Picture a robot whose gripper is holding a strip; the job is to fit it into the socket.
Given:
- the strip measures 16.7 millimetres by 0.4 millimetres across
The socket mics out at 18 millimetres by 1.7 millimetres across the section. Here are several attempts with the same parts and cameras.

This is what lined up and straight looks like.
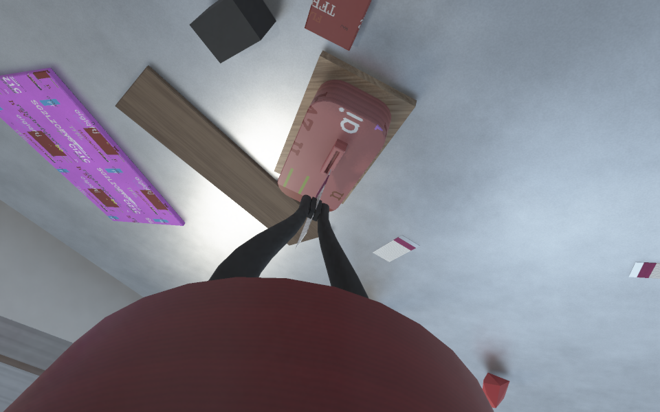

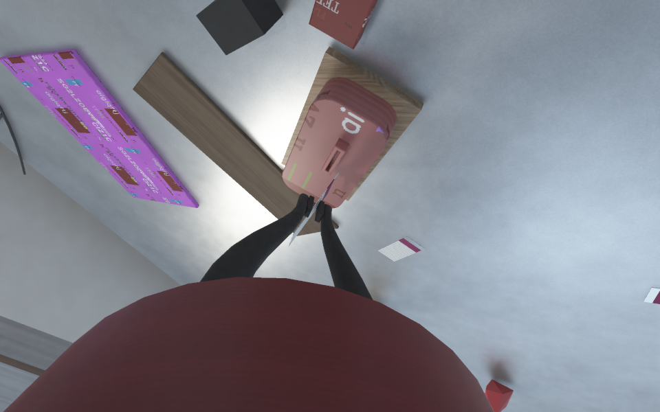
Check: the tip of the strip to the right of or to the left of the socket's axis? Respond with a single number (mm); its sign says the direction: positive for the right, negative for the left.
5

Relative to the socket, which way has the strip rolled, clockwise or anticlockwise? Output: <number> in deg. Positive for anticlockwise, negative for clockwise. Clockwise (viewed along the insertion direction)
4

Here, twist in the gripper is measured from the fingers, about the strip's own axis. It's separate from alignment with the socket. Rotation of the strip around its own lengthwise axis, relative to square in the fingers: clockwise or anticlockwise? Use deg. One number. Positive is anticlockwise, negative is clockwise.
5

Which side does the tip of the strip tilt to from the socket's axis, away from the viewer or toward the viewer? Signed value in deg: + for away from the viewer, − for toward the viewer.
-7

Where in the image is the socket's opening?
(332, 161)

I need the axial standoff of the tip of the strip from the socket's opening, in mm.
11 mm

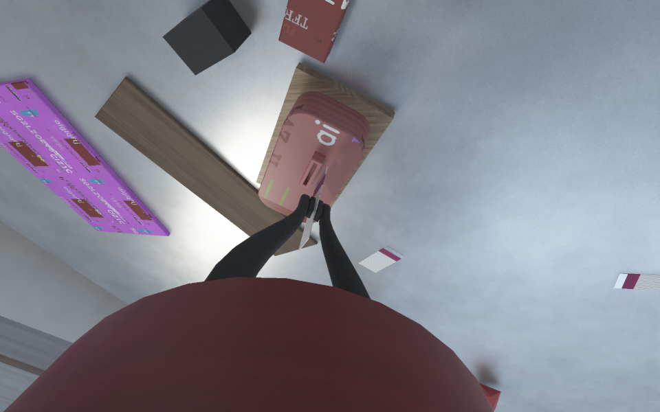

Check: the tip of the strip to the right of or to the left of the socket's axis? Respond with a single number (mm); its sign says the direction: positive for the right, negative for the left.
5

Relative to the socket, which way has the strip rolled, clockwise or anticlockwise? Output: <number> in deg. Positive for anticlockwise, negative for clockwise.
0

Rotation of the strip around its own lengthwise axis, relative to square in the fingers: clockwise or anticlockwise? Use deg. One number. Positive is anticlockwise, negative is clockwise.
0

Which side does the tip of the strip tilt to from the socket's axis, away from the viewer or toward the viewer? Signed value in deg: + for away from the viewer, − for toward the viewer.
-7

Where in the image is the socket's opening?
(309, 175)

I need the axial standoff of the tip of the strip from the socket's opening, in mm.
3 mm

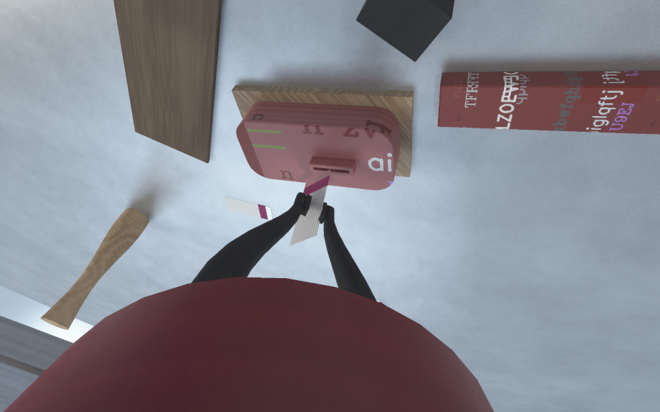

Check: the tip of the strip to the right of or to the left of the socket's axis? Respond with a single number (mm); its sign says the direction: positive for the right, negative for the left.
-5

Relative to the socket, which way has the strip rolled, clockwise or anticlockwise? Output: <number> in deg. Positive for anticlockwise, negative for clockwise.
35

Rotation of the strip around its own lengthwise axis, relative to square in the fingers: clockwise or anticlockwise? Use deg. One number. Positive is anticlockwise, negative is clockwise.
-26

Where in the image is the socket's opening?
(331, 170)

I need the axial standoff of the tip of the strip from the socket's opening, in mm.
5 mm

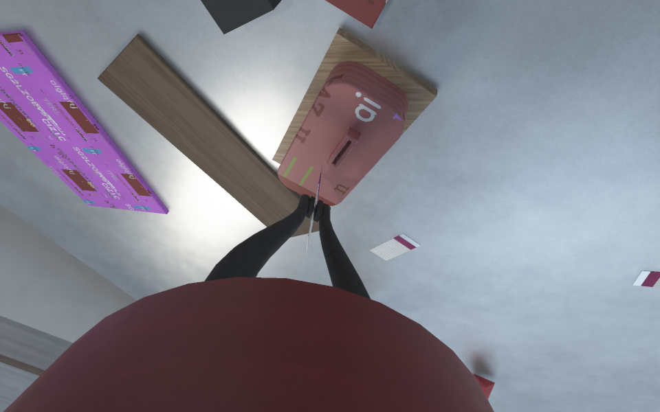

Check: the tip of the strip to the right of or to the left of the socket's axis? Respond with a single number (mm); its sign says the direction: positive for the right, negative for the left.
-5

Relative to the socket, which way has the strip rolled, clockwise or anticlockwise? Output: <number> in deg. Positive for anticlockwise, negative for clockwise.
19

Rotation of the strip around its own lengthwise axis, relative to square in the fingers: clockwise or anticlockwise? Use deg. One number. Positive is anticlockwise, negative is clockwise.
14

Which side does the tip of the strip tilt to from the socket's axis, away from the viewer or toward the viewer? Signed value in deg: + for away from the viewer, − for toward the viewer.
-4

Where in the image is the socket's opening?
(341, 153)

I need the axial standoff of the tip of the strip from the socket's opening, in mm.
6 mm

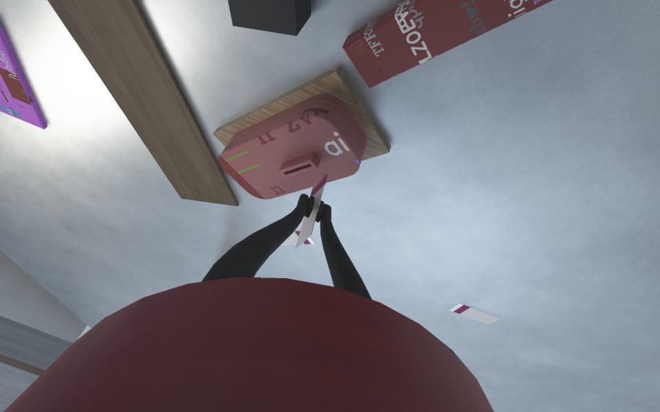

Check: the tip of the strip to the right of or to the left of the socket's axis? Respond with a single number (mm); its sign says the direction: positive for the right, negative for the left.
12

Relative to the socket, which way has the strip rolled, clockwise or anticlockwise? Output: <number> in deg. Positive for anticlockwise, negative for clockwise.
26

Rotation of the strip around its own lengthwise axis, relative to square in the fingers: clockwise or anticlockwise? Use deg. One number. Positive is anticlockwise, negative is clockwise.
-8

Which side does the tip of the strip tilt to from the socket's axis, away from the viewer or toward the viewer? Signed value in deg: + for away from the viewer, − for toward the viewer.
-1

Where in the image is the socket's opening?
(297, 169)

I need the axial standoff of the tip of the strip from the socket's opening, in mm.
4 mm

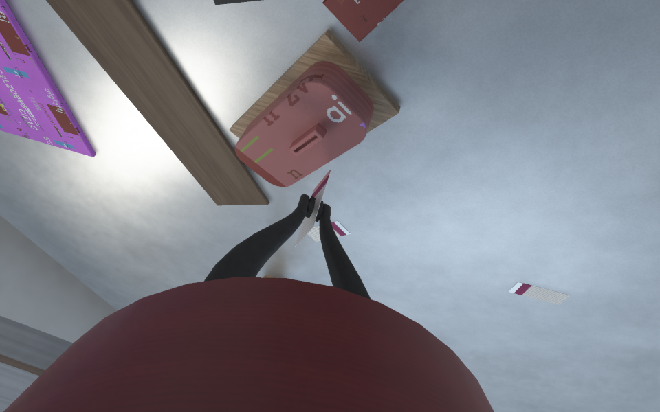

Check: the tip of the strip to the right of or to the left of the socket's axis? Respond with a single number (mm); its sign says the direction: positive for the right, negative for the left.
15

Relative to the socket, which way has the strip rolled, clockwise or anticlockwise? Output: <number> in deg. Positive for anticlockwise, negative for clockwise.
14

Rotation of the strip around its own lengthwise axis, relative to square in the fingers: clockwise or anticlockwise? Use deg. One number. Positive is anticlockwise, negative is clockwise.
-7

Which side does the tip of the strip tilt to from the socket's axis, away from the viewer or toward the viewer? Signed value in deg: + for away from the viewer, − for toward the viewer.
8

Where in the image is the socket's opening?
(305, 144)

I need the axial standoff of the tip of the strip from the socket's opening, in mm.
12 mm

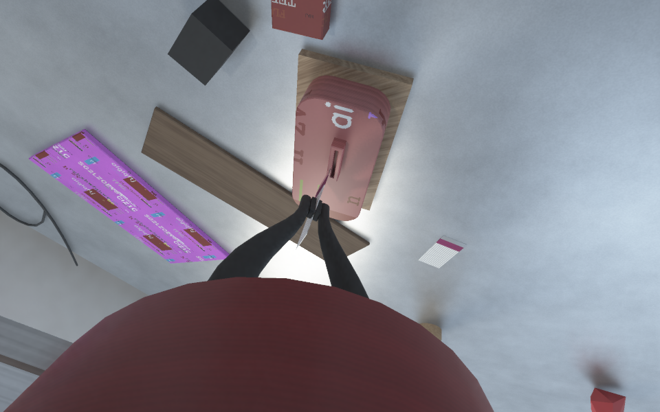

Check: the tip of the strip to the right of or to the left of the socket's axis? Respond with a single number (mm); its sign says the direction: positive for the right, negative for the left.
-2

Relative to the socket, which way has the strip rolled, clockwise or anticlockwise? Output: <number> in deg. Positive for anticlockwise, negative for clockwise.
-15

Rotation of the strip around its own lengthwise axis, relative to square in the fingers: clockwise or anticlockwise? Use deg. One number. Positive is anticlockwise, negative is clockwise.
0

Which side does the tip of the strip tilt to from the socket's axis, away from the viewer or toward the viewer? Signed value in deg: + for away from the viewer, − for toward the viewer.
-1

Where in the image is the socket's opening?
(334, 164)

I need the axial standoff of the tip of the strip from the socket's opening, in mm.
1 mm
